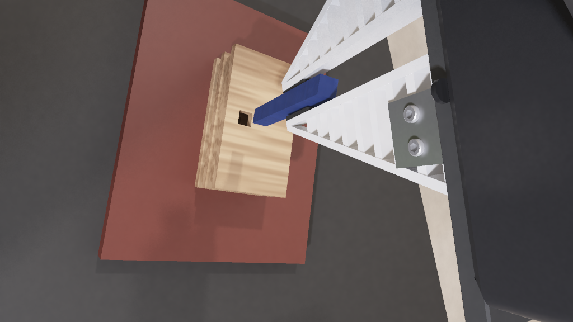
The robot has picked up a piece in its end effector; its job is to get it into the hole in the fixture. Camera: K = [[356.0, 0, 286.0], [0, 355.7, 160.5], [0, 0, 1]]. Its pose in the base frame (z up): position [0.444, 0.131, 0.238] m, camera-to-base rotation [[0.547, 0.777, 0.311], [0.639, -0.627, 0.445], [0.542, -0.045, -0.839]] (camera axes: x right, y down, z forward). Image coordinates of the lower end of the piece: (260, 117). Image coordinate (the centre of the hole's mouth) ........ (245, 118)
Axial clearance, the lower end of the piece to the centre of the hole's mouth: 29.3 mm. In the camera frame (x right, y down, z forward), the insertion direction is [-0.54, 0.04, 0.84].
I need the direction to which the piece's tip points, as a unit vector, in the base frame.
[0.09, 0.10, -0.99]
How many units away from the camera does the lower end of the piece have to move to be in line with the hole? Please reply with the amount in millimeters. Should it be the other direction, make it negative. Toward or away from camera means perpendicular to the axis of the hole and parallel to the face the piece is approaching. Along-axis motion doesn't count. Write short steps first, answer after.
Tip at (260, 117), hole at (245, 118)
Gap along the axis ≈ 29.3 mm
Pushed straight in, it lands at (236, 125)
Its miss has a component of 10.6 px towards the camera
Scale that way ≈ 1.53 px/mm
Offset = 10.6 / 1.53 = 6.9 mm
=> 6.9
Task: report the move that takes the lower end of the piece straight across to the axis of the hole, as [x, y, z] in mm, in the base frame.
[0.4, 7.2, 0.0]
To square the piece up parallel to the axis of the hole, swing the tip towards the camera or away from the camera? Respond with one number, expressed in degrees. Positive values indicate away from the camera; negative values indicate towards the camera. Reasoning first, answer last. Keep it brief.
If it were straight, the piece would be seen about 30° from end-on
It's seen about 23° from end-on
Its tail end leans 30 - 23 = 7° towards the camera, so its tip points away from the camera
=> -7
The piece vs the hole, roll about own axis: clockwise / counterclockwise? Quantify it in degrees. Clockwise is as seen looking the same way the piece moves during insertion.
2 degrees clockwise
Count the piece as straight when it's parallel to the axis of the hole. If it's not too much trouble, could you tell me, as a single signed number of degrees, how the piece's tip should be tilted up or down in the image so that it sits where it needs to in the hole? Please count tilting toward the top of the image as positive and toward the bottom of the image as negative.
+3°
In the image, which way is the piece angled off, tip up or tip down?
Tip down
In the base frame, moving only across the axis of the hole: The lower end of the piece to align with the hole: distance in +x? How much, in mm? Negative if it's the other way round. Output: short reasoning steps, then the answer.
Move down in the image ≈ -2.1 mm, along [0.94, -0.34, 0.00]
Move away from the camera ≈ 6.9 mm, along [0.34, 0.94, 0.00]
x: -2.1 × 0.94 + 6.9 × 0.34 = 0.4 mm
=> 0.4
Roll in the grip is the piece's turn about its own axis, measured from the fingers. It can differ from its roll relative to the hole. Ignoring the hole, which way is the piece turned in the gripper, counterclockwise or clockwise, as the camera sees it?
It's turned clockwise in the gripper.
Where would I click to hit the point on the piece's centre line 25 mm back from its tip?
(280, 108)
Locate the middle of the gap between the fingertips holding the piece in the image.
(289, 106)
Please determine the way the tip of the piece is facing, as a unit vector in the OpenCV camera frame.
[-0.42, 0.05, 0.91]
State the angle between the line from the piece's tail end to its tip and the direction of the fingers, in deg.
2
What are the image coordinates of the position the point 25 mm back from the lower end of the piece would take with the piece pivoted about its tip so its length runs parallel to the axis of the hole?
(287, 109)
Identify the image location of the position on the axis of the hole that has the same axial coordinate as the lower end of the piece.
(270, 110)
